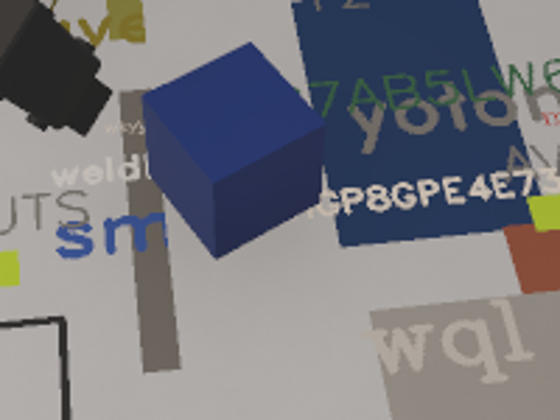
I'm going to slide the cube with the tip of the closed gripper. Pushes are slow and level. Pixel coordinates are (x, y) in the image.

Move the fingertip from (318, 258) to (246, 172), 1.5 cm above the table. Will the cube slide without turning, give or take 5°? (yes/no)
yes
